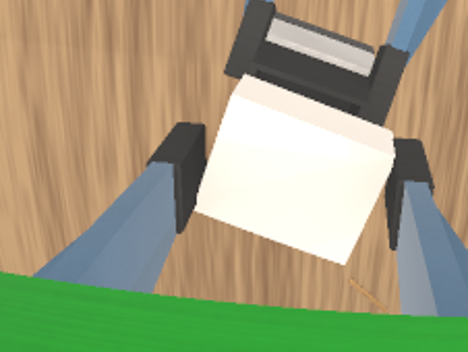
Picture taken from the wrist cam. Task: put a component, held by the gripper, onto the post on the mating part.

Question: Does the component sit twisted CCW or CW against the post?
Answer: It sits twisted 2° CW.

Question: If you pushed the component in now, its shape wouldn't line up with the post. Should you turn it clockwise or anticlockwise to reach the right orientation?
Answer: Turn it anticlockwise.

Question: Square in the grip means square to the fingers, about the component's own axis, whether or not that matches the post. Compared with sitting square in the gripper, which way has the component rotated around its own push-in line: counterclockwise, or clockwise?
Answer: It has rotated clockwise, by 18 degrees.

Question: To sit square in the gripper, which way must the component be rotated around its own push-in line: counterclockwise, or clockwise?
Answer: It must be rotated counterclockwise, by 18 degrees.
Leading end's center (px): (297, 156)
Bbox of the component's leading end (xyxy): [207, 73, 392, 230]
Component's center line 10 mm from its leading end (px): (293, 175)
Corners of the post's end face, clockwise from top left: (251, 61), (370, 103), (337, 185), (224, 146)
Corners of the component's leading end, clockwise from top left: (244, 73), (392, 130), (345, 230), (207, 179)
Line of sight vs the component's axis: 23°
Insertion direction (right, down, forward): [0.00, -0.37, 0.93]
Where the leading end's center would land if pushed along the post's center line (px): (303, 126)
